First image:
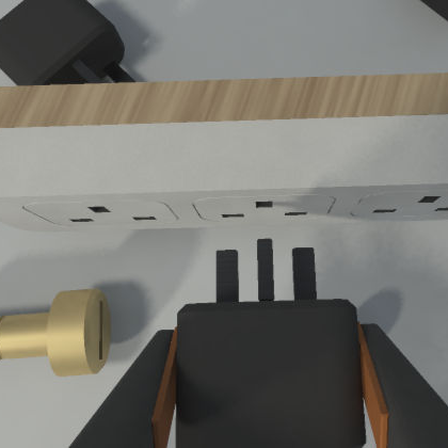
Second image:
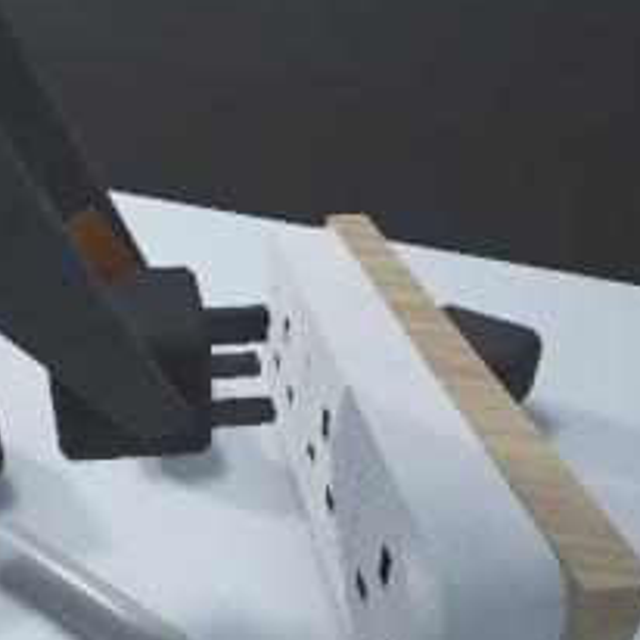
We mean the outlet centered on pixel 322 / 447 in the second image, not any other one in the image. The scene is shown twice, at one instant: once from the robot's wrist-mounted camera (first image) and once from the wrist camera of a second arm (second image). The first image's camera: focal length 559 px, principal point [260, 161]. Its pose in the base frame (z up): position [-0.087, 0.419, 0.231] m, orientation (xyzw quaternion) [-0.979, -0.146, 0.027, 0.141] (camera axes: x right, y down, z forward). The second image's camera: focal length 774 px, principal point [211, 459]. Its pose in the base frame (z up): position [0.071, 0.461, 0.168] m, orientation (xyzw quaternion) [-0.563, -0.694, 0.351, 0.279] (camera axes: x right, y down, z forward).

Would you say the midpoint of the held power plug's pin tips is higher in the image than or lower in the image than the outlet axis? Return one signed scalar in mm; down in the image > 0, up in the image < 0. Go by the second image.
-25.2
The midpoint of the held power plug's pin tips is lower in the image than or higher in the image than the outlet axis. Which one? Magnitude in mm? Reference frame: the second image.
25.2 mm higher
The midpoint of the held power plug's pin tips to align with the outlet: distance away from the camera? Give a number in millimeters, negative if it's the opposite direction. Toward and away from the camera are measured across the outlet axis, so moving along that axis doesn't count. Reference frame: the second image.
16.1
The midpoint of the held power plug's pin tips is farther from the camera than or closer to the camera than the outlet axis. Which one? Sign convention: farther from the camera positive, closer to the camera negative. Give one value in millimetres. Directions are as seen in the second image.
-16.1
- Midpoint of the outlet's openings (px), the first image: [264, 209]
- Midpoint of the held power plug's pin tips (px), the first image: [264, 244]
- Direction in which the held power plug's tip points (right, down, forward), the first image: [-0.03, -0.96, 0.28]
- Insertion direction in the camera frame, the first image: [-0.03, -0.96, 0.28]
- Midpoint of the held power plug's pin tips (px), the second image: [267, 351]
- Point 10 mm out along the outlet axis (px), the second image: [285, 450]
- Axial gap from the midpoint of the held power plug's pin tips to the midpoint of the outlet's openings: 16.1 mm
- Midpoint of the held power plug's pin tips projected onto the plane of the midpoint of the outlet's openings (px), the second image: [332, 347]
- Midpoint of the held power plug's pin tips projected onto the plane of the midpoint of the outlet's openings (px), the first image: [263, 187]
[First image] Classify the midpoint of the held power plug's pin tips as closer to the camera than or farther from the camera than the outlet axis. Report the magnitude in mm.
29.9 mm closer
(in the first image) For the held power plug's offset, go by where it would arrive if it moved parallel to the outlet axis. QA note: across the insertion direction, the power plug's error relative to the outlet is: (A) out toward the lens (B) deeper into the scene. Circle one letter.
A
